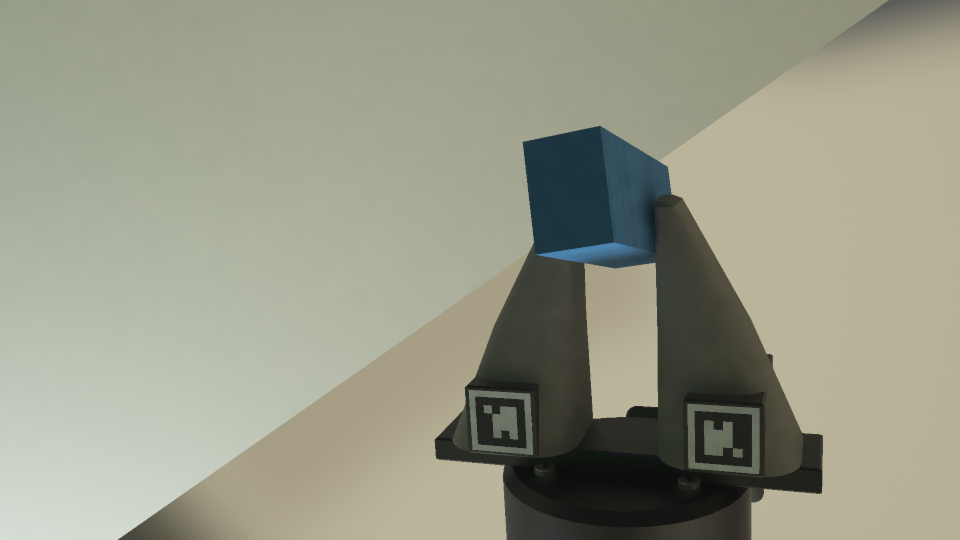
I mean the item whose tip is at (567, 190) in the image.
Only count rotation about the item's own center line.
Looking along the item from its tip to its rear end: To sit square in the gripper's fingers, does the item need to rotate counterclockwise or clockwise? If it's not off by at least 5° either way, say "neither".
Clockwise

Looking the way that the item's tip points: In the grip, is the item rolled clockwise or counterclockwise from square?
Clockwise

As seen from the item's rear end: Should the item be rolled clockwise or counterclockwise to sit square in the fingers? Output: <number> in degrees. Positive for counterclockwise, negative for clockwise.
9

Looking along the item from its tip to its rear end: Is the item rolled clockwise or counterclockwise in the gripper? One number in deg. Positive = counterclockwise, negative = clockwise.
9
